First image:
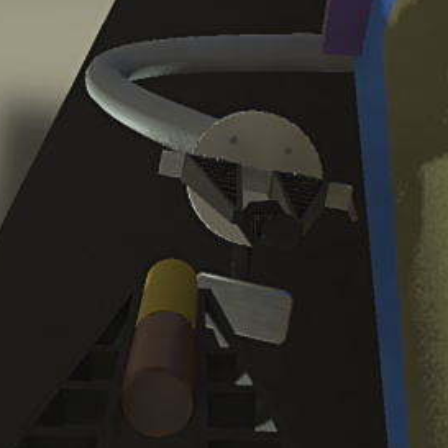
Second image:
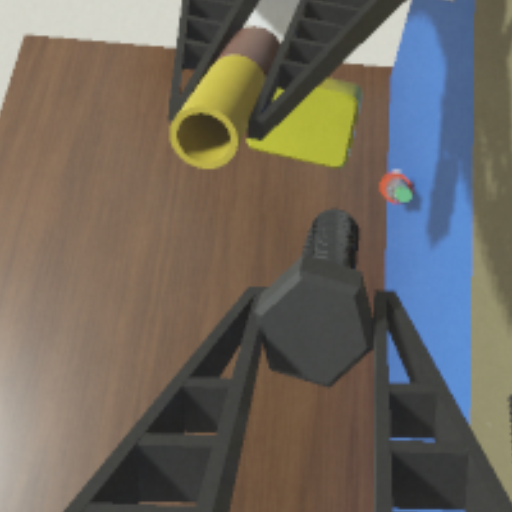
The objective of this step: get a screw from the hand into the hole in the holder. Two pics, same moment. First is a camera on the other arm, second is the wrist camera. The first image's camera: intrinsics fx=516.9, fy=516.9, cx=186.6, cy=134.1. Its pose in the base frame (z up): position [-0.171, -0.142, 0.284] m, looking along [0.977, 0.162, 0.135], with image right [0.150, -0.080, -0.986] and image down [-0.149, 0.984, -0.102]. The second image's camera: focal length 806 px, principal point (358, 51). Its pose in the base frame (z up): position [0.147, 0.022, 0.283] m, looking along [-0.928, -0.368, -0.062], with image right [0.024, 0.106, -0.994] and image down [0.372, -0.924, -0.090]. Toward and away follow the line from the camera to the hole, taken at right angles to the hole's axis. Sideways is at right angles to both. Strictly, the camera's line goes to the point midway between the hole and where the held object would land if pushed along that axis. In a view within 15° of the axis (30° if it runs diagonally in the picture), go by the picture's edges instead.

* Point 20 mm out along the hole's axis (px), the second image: (176, 182)
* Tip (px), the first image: (282, 232)
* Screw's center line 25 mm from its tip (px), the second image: (326, 270)
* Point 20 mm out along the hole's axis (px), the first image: (175, 257)
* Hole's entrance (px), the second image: (203, 138)
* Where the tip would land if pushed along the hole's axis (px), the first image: (282, 233)
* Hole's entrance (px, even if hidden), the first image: (172, 282)

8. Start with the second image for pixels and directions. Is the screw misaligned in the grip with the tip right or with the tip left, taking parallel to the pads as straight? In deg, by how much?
Right, 1.1 deg
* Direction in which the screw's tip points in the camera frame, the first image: [-0.03, -0.12, -0.99]
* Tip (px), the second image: (334, 232)

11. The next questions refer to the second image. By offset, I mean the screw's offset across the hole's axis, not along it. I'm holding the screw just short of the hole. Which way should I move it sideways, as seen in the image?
Left.
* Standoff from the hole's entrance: 2 mm

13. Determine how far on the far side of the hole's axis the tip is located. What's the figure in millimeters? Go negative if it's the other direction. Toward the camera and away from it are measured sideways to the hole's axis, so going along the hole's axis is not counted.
10

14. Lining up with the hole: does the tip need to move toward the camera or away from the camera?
Toward

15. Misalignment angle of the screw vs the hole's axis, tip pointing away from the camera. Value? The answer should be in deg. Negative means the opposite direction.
16.0
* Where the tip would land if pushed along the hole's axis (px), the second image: (335, 228)

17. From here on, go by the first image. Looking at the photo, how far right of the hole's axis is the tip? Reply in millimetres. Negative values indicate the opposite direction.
36

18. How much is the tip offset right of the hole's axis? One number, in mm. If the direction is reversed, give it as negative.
36
